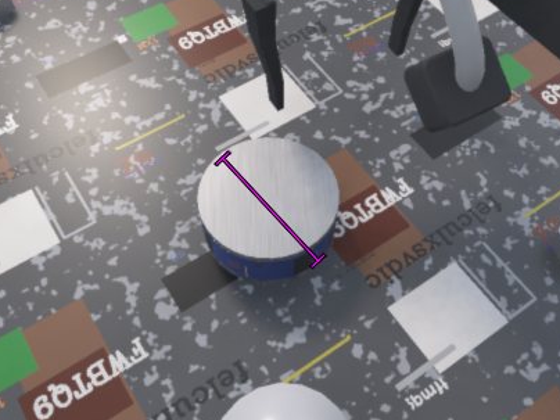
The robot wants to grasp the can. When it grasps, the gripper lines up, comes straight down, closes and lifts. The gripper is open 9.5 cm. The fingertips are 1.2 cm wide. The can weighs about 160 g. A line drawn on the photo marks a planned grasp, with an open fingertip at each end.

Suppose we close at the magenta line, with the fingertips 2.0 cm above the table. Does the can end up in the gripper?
Yes.
